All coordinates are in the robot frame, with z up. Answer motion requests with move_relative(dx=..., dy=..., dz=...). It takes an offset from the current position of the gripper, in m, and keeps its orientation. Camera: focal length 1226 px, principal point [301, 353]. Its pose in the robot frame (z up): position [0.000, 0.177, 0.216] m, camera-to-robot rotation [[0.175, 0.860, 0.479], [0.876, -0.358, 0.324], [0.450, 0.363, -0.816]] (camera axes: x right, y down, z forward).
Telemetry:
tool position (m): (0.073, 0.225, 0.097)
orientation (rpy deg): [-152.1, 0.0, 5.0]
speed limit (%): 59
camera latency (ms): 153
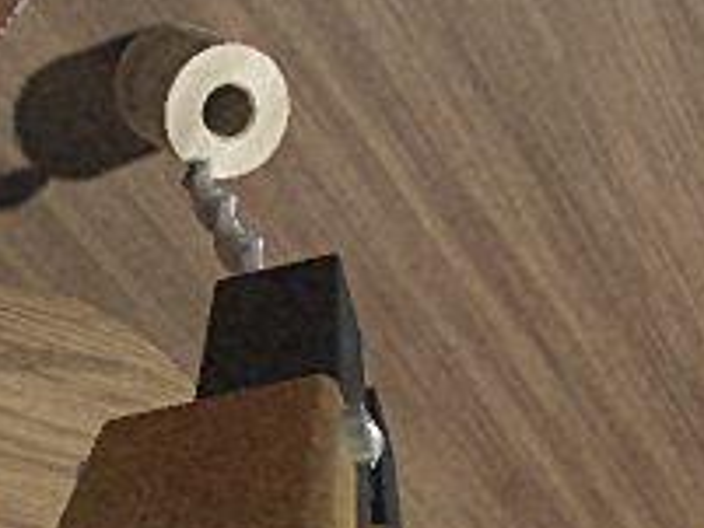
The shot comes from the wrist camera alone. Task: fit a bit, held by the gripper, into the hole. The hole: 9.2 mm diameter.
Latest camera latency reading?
153 ms
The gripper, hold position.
move_relative(dx=0.000, dy=0.000, dz=0.000)
